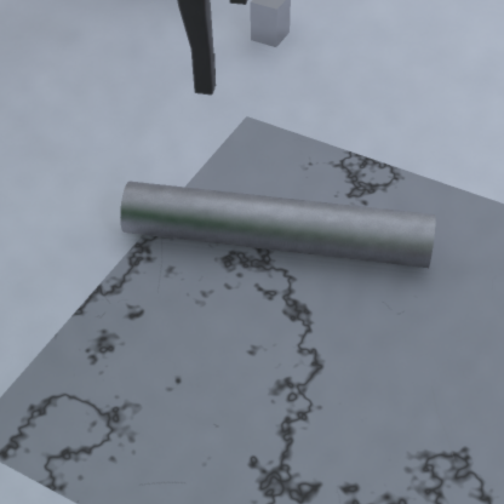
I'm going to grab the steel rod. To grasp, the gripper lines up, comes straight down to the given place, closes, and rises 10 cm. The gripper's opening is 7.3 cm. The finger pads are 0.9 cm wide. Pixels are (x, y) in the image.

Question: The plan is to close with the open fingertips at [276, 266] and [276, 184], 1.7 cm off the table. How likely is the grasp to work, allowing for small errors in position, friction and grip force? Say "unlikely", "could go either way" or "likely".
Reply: could go either way
